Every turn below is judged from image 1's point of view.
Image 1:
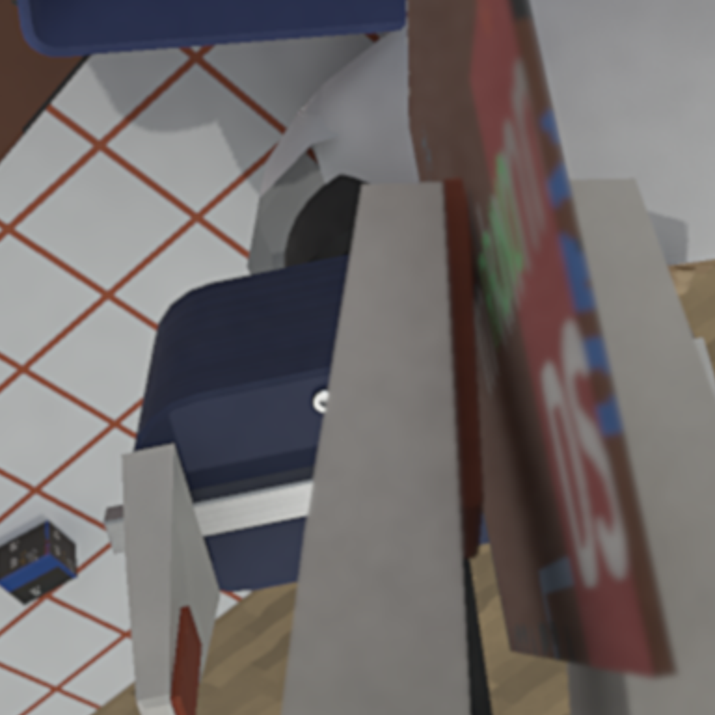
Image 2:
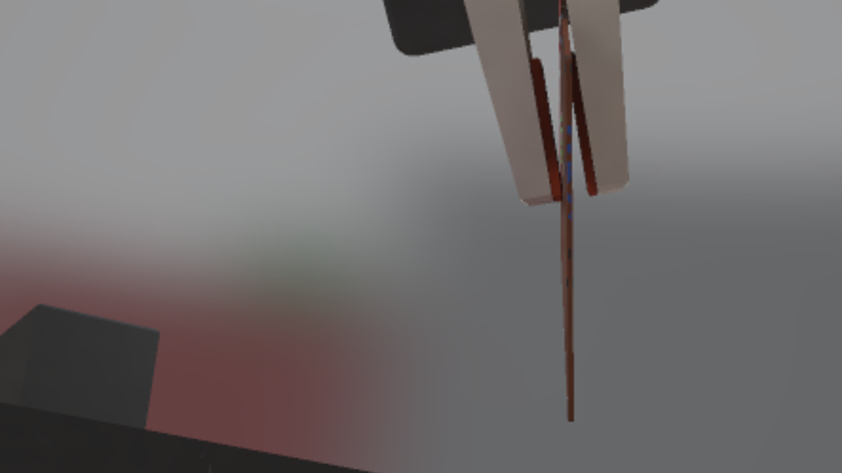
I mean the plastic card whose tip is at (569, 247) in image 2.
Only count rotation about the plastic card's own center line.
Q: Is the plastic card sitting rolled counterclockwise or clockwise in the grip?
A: Counterclockwise
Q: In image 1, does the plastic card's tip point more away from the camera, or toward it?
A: Away
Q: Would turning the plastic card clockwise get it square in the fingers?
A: Yes
